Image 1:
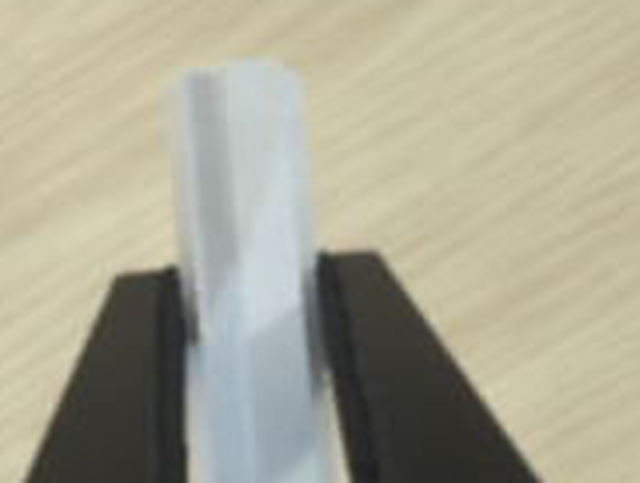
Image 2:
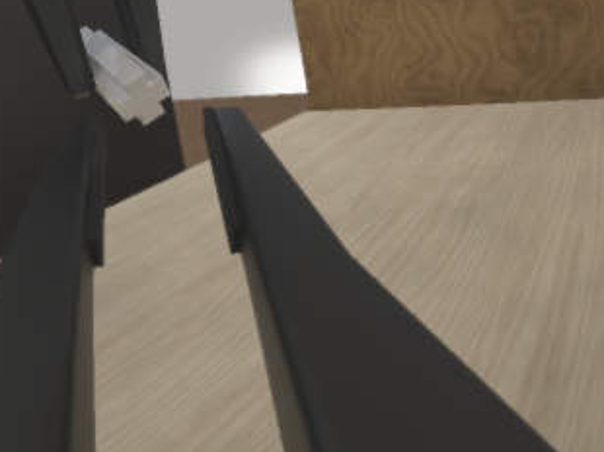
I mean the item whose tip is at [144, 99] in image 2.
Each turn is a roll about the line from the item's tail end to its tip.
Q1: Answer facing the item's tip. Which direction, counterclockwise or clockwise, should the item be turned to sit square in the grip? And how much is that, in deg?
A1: clockwise, 20°

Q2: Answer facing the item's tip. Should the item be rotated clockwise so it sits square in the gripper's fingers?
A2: yes

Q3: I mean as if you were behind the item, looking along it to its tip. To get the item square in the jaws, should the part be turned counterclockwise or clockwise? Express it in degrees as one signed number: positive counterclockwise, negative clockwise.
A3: 20

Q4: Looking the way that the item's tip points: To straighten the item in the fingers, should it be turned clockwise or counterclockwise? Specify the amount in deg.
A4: counterclockwise, 20°

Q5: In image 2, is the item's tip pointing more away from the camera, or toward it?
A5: toward
